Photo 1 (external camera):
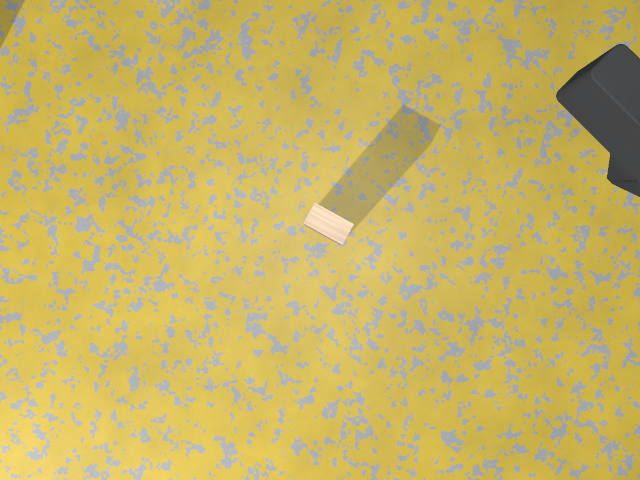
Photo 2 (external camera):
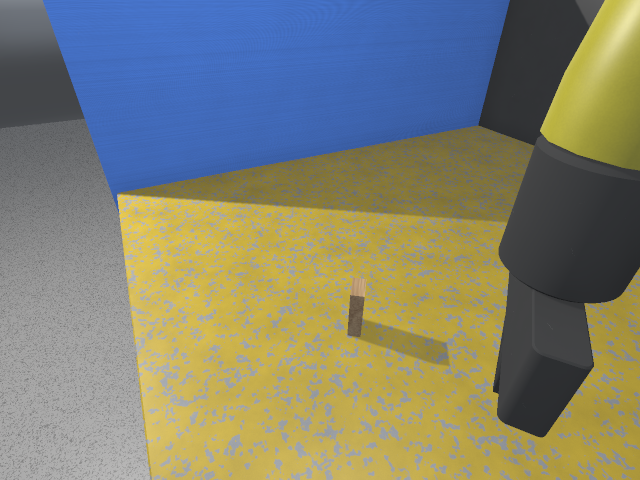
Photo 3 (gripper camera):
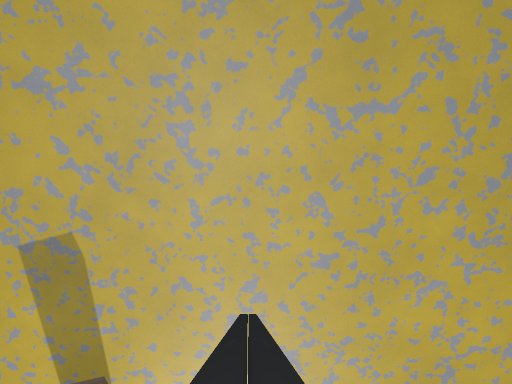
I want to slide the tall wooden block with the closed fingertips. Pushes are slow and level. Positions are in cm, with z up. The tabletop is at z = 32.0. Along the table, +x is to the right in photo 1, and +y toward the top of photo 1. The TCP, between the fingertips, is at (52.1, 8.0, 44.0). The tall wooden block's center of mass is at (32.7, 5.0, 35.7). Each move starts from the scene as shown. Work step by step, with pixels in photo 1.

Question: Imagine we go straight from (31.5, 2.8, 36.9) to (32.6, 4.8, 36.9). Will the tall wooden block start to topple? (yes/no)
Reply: Center of mass: (328, 225)
Path: (313, 253) to (326, 228)
The push is 4.9 cm up, and the edge of the base is 0.9 cm past the center of mass.
Tipping takes table friction over about 0.2, and most tables have more.
Answer: yes

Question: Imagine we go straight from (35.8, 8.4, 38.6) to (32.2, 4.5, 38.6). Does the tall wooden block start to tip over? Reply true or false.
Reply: Center of mass: (328, 225)
Path: (369, 179) to (322, 231)
The push is 6.6 cm up, and the edge of the base is 1.0 cm past the center of mass.
Tipping takes table friction over about 0.2, and most tables have more.
Answer: true
